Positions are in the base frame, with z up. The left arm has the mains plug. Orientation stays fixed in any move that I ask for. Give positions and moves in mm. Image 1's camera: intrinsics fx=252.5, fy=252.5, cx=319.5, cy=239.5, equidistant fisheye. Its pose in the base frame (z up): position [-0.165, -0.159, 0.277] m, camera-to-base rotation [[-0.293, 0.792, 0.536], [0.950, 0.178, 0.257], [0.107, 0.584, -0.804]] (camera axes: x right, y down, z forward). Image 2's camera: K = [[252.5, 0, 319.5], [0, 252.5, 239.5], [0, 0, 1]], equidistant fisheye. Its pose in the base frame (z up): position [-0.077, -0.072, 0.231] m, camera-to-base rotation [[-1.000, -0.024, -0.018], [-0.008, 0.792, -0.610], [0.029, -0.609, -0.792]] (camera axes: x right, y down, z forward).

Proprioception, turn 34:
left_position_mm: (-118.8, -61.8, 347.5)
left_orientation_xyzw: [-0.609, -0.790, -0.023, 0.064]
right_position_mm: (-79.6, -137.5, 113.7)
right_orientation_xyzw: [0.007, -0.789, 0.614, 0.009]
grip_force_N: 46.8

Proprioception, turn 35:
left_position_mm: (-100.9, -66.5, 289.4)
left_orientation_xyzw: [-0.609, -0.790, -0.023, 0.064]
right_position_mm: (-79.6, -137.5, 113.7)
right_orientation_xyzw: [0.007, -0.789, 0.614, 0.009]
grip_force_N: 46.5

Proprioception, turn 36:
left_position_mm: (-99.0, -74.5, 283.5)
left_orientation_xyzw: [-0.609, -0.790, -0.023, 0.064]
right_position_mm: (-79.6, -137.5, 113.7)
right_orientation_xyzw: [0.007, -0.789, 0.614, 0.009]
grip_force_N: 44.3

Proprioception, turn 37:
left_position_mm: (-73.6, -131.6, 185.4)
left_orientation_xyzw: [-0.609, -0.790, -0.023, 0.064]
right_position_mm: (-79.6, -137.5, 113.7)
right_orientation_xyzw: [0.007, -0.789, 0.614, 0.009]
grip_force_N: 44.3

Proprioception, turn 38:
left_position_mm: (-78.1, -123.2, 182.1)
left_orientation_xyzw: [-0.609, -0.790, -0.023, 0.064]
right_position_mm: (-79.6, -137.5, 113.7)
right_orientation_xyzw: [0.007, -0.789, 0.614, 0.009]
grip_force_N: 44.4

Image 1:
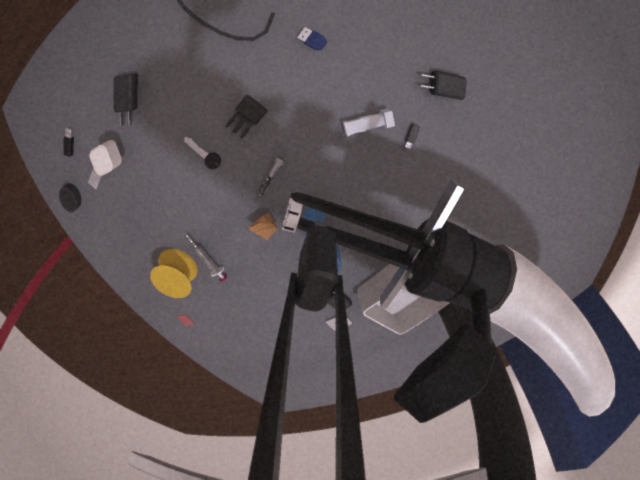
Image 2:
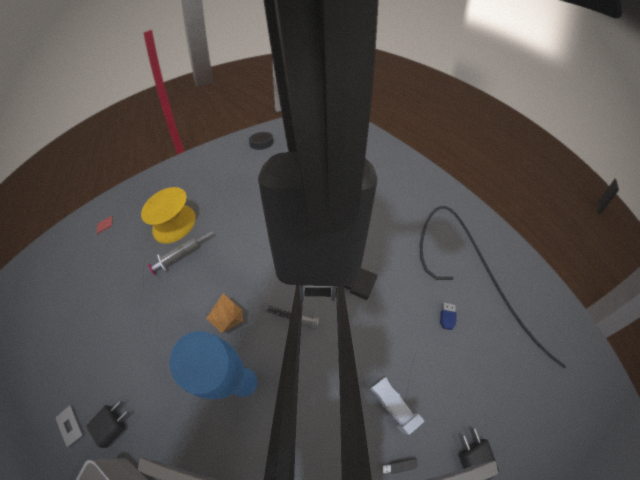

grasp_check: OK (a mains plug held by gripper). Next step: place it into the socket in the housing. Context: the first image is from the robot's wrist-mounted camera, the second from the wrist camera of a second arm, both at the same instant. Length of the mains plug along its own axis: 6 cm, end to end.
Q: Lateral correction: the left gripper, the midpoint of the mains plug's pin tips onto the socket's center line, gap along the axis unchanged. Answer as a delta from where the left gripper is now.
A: (-0.8, -18.7, -2.2)
